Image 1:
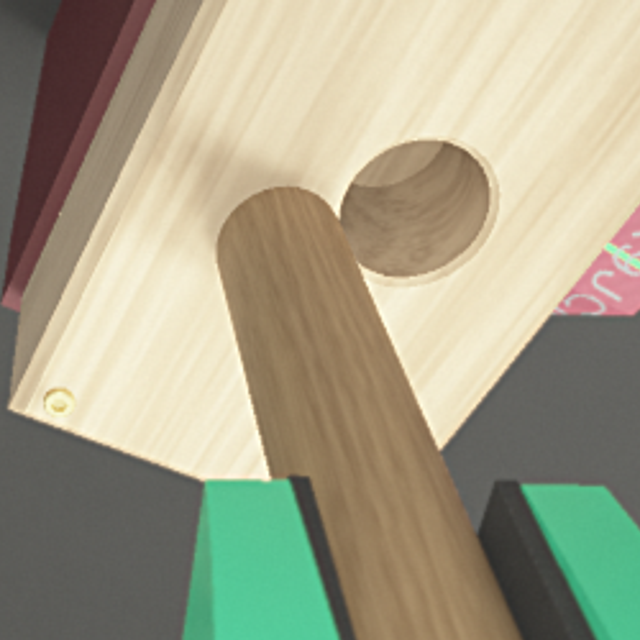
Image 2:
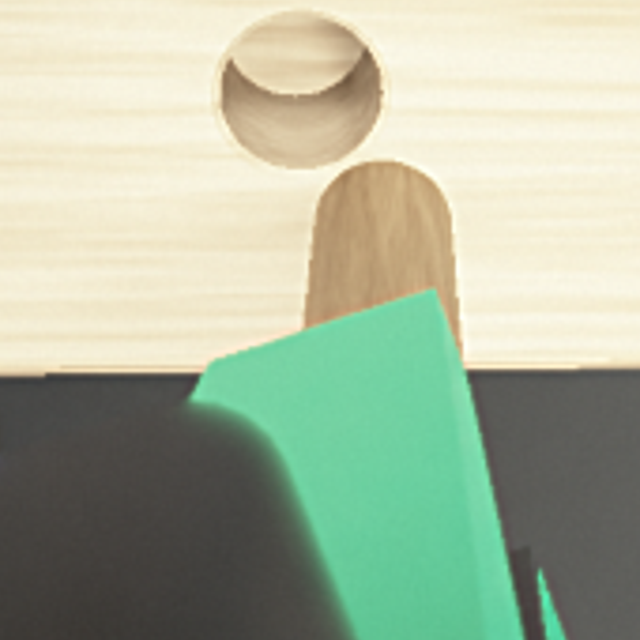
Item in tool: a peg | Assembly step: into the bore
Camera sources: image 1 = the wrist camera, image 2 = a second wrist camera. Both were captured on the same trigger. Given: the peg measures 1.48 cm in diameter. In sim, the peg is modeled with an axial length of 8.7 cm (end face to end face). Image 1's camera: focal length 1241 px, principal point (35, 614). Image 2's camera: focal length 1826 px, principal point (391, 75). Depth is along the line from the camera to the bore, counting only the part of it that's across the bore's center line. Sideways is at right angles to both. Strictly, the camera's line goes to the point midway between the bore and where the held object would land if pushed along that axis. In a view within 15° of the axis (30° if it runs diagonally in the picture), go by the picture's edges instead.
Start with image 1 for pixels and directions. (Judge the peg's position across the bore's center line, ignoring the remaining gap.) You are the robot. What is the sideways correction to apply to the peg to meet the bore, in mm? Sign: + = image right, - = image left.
+15.9 mm
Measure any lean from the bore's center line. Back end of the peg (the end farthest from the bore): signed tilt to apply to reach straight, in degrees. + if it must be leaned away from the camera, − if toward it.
1.8°
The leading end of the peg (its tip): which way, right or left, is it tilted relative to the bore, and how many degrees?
Left, 4.4°
